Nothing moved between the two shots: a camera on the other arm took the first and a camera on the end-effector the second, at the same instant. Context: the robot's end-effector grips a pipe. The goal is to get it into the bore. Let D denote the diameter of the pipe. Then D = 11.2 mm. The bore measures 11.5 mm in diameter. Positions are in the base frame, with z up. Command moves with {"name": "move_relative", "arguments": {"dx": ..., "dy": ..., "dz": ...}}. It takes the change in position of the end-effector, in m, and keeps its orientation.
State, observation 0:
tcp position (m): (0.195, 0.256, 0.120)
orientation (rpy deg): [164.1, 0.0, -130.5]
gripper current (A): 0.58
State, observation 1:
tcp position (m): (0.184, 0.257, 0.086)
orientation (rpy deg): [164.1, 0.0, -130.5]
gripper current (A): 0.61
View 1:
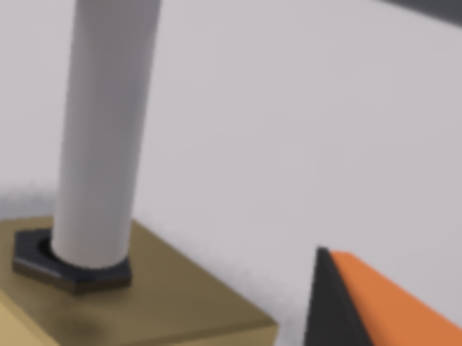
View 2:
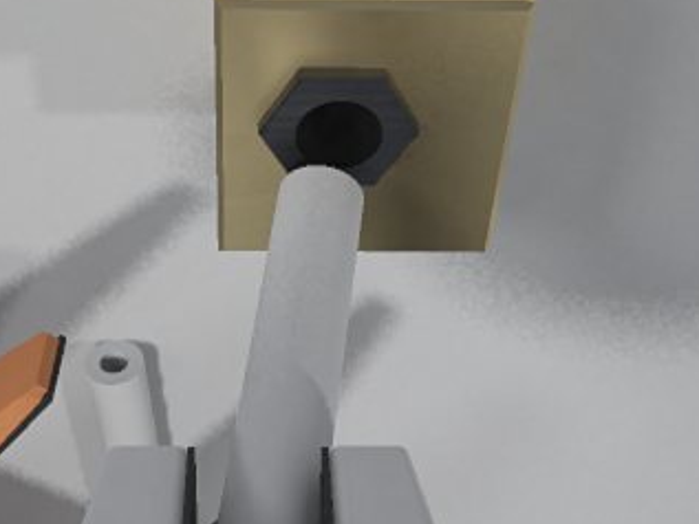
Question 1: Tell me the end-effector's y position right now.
0.257 m

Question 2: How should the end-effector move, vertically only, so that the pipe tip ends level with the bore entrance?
{"name": "move_relative", "arguments": {"dx": 0.000, "dy": 0.000, "dz": -0.004}}

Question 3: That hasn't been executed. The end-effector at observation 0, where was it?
(0.195, 0.256, 0.120)
